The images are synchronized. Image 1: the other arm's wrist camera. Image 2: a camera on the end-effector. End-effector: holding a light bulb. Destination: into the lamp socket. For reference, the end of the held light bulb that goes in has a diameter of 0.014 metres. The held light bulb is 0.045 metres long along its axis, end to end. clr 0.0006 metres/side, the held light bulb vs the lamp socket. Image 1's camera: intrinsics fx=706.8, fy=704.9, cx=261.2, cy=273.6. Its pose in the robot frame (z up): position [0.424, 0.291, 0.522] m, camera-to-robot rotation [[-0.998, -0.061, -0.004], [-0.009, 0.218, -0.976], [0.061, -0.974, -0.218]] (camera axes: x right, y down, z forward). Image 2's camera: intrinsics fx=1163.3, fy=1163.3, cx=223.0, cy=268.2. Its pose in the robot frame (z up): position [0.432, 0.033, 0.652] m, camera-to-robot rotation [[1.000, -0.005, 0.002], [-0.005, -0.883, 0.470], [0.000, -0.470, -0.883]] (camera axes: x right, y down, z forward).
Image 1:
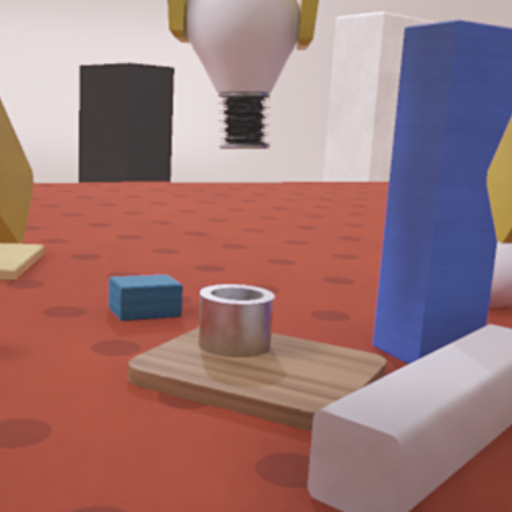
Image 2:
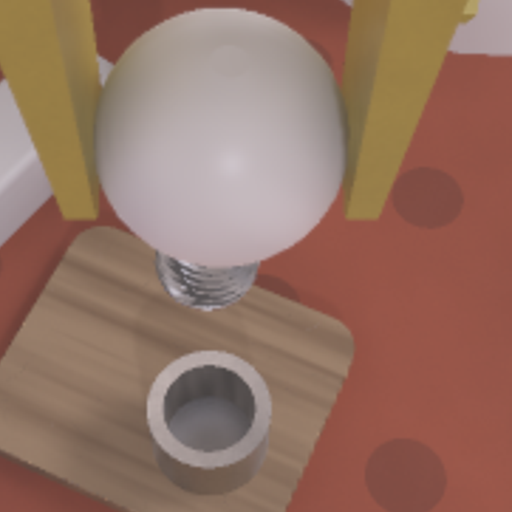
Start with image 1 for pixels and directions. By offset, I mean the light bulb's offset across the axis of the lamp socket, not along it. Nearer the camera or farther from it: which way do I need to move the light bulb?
Farther from it.
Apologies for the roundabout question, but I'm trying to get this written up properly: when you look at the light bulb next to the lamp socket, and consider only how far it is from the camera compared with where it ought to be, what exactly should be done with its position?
Move it farther from the camera
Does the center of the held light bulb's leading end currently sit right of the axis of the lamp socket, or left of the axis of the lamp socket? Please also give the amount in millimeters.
left, 0.2 mm
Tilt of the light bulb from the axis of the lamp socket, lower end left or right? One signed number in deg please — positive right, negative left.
4
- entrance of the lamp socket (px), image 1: [237, 293]
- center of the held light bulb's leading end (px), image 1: [244, 148]
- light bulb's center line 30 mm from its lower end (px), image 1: [243, 26]
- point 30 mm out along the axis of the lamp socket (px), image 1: [243, 185]
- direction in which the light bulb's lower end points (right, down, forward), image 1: [0.01, 0.98, 0.20]
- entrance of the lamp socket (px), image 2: [209, 407]
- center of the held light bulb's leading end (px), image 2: [206, 266]
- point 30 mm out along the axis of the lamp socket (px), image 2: [206, 329]
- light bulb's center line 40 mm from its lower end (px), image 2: [226, 91]
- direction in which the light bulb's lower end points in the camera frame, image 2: [-0.07, 0.45, 0.89]
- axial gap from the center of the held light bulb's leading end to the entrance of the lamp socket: 39.9 mm
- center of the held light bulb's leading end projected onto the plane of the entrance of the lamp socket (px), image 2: [209, 380]
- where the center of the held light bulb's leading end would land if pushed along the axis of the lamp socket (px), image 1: [236, 298]
